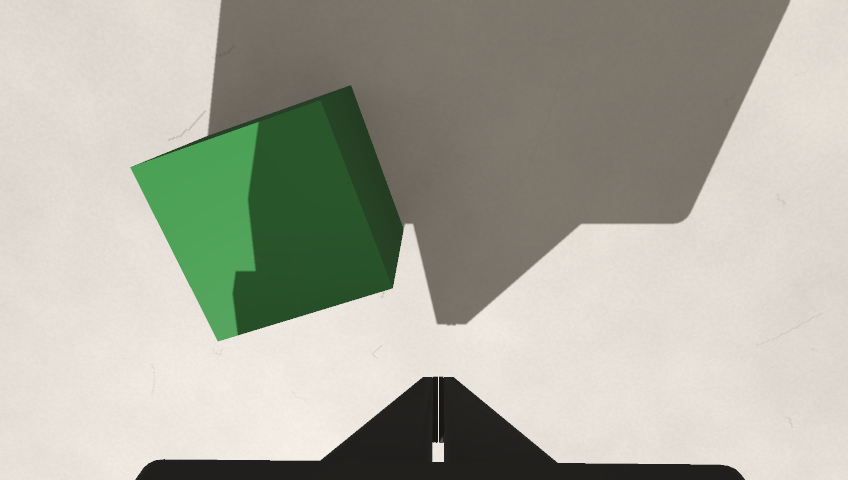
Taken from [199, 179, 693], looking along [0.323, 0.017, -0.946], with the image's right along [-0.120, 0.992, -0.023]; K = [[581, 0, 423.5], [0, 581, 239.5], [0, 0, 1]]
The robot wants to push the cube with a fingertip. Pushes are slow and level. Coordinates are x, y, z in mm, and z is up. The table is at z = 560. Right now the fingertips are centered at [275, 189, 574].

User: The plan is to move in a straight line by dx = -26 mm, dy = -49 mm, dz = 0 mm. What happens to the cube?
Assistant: It slides, and turns clockwise by about 30° (seen from above).
